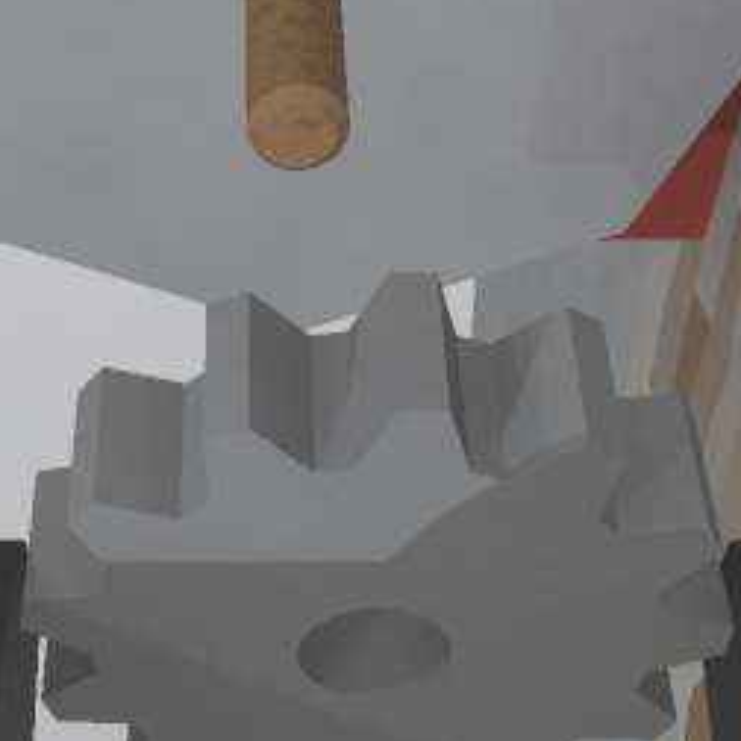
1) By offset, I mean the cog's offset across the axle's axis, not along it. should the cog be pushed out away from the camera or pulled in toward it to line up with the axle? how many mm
pulled in toward the camera, 2 mm

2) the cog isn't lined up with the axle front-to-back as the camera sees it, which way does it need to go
forward, toward the camera

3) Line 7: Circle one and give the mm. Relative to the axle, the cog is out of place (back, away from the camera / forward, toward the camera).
Back, away from the camera, 2 mm

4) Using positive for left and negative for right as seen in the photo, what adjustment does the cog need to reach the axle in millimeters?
+4 mm

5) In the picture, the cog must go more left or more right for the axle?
More left
